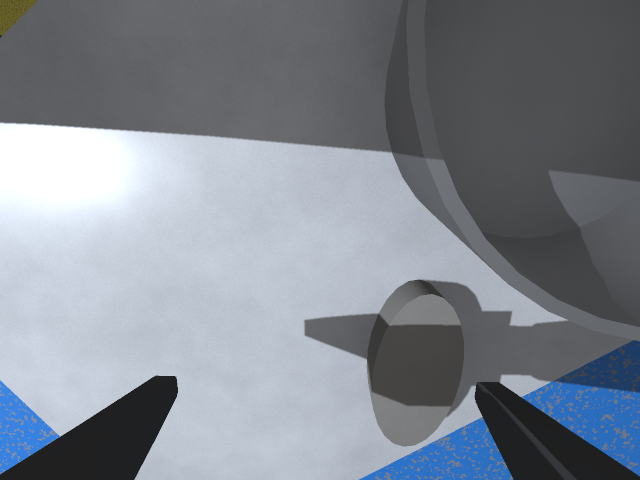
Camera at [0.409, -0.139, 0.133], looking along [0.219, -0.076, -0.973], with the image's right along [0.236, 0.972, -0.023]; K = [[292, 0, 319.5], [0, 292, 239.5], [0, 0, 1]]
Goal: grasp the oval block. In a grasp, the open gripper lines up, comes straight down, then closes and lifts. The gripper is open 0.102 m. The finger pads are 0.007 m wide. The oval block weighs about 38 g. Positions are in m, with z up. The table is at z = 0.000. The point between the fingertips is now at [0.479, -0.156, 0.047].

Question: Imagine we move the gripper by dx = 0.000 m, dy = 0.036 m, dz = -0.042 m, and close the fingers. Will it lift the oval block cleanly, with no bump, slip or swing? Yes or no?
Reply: Yes

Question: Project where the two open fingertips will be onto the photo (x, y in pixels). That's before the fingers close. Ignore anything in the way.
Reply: [291, 307] and [507, 310]

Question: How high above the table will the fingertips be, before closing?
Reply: 0.005 m

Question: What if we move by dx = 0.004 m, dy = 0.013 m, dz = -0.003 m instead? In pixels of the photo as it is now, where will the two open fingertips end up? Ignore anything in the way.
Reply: [220, 380] and [510, 386]

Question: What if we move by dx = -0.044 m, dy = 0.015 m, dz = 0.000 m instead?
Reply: [173, 254] and [508, 257]

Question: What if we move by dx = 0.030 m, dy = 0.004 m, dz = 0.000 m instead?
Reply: [216, 449] and [497, 456]

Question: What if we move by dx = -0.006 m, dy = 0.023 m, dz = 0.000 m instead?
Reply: [234, 356] and [543, 361]

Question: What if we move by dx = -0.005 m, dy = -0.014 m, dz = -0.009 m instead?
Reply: [151, 363] and [424, 368]
